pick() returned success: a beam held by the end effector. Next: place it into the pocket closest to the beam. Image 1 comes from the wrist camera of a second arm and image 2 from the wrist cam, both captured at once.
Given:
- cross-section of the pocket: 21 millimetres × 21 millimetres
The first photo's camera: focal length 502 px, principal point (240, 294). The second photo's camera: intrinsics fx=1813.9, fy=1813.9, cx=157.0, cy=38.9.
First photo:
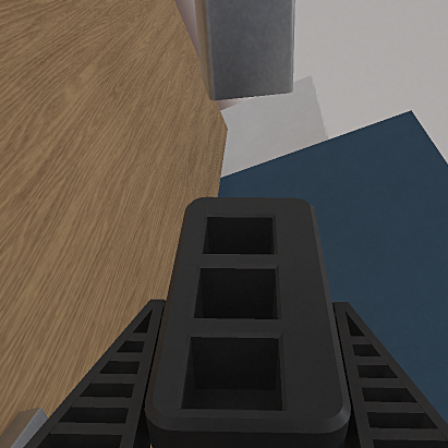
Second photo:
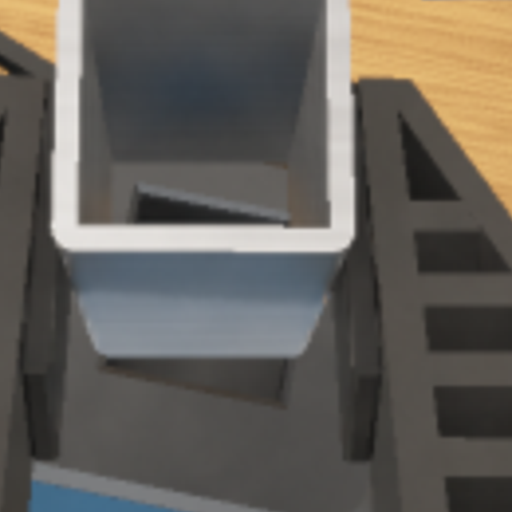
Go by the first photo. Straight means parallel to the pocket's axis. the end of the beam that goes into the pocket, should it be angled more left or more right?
left
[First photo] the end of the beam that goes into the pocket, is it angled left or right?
right
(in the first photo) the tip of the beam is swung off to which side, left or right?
right
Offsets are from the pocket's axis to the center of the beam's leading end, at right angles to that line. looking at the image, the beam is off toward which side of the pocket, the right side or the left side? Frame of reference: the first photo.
the right side
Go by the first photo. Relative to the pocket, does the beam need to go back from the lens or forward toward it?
Back from the lens, 0.9 mm.
